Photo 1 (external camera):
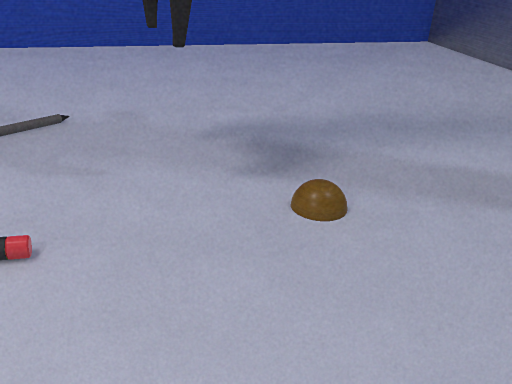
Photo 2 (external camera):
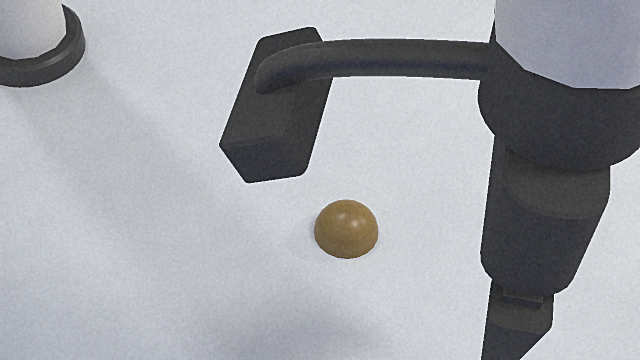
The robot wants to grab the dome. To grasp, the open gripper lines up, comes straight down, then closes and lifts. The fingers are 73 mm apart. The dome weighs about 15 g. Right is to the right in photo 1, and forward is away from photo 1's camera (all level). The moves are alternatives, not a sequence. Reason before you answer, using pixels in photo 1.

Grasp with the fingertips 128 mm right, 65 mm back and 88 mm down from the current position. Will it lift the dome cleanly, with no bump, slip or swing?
Open fingertips: (293, 158) and (340, 196)
Their height above the table: 28 mm
Way in: clear.
Between the pads: nothing. They close 5 mm short of it.
Answer: No.

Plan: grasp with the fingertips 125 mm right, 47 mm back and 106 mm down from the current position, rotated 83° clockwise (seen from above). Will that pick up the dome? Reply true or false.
Open fingertips: (270, 193) and (341, 177)
Their height above the table: 11 mm
Way in: clear.
The fingers overlap it by 6 mm from their tips.
They only catch its edge, so the first finger pushes it aside.
Answer: false

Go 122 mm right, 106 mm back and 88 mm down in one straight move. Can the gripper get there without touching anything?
Path of the gripper's tip: (164, 36) to (313, 198)
Height above the table: 116 mm to 29 mm
Nothing is in the way.
Answer: Yes
